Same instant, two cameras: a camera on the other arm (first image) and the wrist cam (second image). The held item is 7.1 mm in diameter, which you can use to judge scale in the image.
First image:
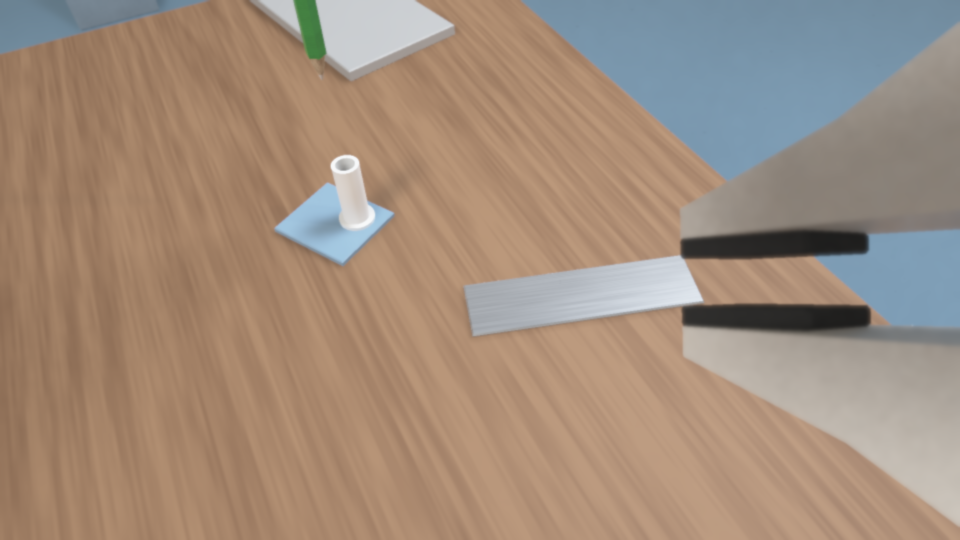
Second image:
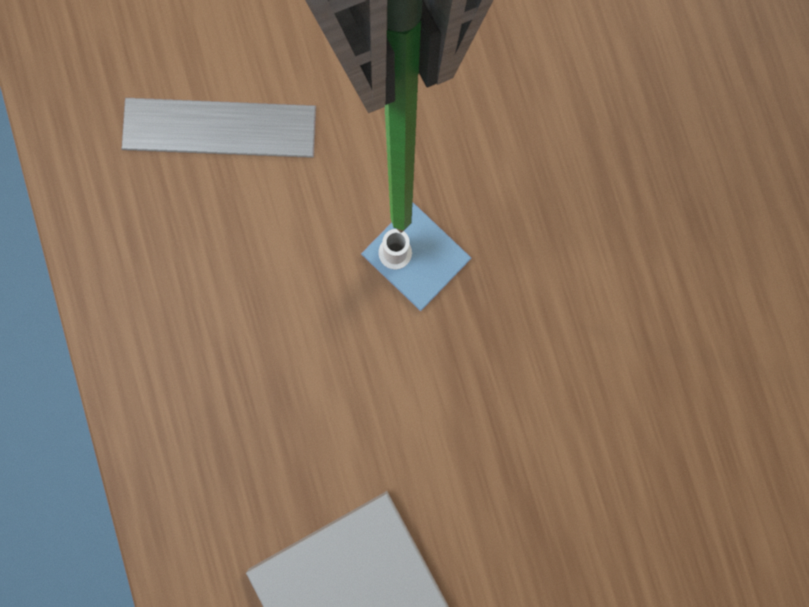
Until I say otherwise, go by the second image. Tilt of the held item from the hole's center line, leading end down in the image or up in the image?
down

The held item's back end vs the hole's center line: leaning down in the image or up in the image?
up

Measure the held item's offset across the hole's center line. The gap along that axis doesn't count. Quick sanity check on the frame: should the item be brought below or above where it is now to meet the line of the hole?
Above

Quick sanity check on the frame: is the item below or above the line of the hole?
Below

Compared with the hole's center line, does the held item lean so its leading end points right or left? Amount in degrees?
1.2 degrees right

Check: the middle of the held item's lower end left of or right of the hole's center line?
right
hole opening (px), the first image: (344, 164)
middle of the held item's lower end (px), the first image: (322, 79)
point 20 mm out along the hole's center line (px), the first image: (335, 121)
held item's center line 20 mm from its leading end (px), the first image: (311, 31)
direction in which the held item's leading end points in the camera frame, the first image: [-0.01, 0.55, 0.84]
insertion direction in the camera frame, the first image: [0.04, 0.66, 0.75]
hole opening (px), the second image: (396, 242)
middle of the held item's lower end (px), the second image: (401, 232)
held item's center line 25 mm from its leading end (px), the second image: (401, 204)
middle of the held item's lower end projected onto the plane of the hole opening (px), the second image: (399, 249)
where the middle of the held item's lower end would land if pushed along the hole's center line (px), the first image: (341, 160)
